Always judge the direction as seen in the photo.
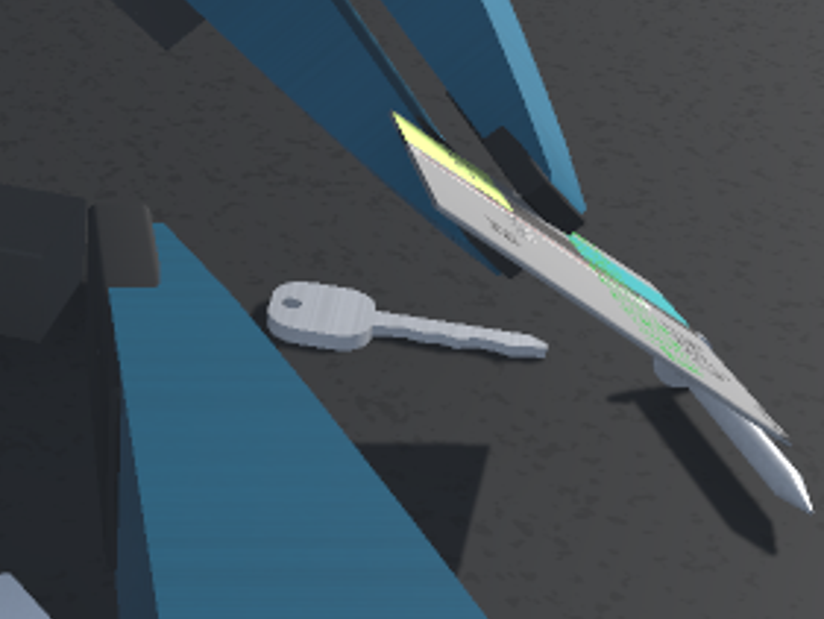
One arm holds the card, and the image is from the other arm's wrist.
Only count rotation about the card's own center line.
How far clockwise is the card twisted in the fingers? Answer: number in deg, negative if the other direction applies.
-16

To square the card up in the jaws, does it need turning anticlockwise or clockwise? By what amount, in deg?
16° clockwise
